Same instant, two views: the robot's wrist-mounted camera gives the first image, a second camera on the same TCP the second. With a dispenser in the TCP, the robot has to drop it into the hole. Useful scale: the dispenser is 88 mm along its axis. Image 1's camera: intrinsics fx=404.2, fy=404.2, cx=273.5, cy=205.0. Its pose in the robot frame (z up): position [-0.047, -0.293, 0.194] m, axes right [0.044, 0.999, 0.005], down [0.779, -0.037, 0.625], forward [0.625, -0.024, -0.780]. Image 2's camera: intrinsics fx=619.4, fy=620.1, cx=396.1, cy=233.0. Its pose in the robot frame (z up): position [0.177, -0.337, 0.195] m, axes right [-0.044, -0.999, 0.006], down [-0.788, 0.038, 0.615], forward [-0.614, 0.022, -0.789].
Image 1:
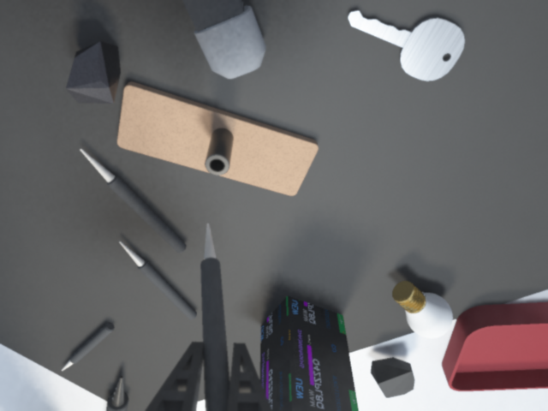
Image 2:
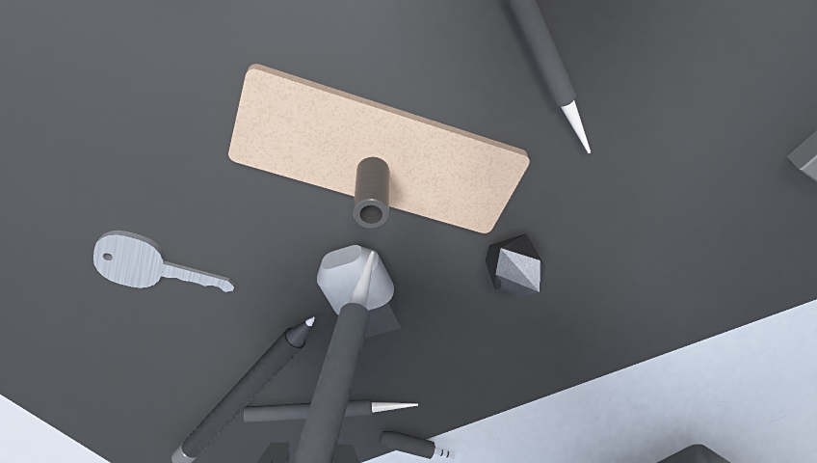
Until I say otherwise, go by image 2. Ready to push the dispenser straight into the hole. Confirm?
Not yet. Tilt the dispenser's back end 9° to the right, pivoting on its tip. Move the dispenser 0.9 mm to the left and 9.8 mm away from the viewer. Then push it straight in.
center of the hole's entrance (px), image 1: x=217, y=165
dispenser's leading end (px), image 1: x=208, y=224
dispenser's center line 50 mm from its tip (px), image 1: x=213, y=320
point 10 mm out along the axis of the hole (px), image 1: x=214, y=177
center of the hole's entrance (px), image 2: x=371, y=214
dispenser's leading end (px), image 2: x=372, y=252
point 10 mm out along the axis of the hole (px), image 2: x=370, y=233
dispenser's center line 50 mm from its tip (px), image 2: x=330, y=400
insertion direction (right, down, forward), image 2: [-0.01, -0.61, 0.79]
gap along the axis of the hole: 31.3 mm
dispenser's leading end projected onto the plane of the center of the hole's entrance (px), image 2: x=375, y=189
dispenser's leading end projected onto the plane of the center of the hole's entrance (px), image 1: x=215, y=182
